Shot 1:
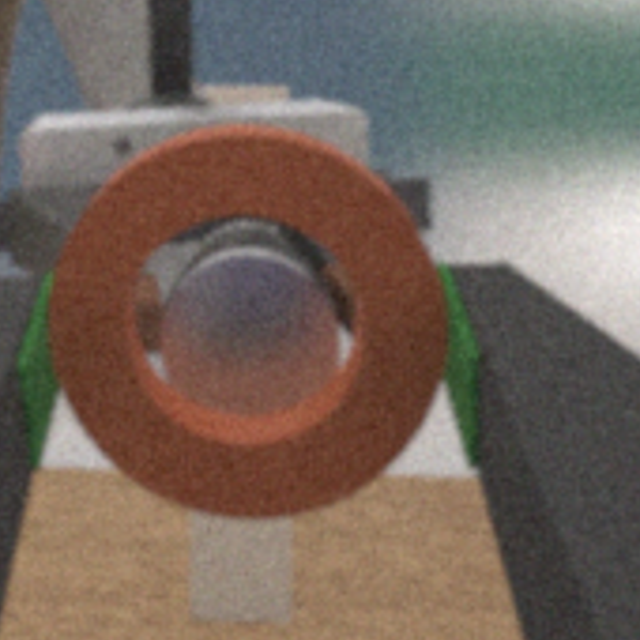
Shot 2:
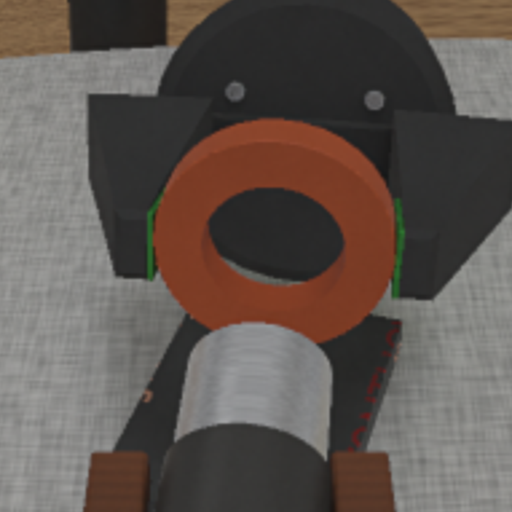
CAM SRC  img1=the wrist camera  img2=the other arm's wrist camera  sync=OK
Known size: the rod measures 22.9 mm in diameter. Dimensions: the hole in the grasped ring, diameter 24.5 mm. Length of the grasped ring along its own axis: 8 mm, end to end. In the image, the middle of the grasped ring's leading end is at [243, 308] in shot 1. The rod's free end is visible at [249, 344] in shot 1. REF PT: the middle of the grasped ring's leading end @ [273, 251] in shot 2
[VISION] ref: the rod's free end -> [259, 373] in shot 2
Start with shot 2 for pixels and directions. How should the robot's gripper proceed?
Swing the grasped ring's rear end 10 degrees closer to the camera, pivoting on its leading end. Shift the grasped ring 6.6 mm farther from the camera. Then slide it straight on.
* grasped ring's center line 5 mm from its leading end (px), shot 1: [243, 321]
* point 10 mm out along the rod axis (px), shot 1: [249, 355]
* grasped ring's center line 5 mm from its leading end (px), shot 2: [276, 236]
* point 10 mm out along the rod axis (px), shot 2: [265, 327]
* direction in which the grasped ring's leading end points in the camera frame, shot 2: [-0.12, 0.61, -0.78]
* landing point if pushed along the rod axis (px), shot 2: [261, 344]
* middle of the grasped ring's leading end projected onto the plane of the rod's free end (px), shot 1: [244, 292]
